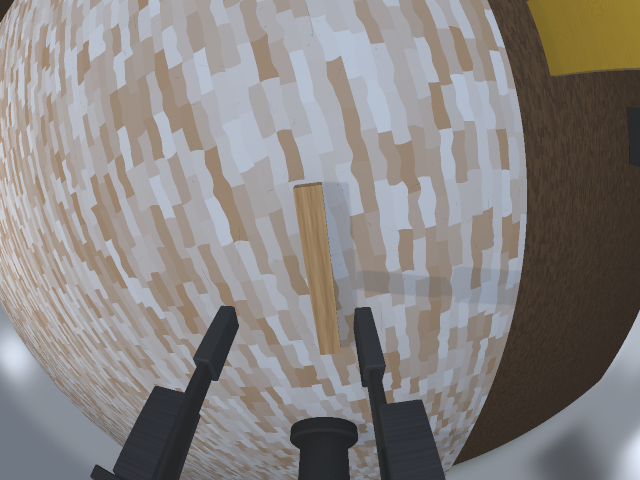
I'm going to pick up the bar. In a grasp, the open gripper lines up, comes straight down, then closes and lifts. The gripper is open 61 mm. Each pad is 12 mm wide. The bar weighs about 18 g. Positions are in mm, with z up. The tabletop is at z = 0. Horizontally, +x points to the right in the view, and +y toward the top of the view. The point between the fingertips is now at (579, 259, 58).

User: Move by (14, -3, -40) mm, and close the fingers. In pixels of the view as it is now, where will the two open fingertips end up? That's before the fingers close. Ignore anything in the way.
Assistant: (275, 284) and (368, 283)

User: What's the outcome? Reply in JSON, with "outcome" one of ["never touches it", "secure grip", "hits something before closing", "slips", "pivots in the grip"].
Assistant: {"outcome": "never touches it"}

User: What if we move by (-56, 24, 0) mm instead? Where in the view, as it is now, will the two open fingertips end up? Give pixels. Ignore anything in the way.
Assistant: (141, 272) and (238, 277)

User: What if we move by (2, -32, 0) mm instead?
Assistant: (251, 357) and (353, 359)

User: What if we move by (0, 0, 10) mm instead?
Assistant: (231, 329) and (356, 331)

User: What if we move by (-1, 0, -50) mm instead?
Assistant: (255, 272) and (343, 271)

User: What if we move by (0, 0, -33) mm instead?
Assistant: (251, 284) and (348, 284)

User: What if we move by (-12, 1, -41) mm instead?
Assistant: (237, 277) and (328, 277)

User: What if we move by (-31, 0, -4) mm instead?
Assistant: (189, 308) and (293, 313)

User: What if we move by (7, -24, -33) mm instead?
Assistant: (266, 315) and (356, 315)
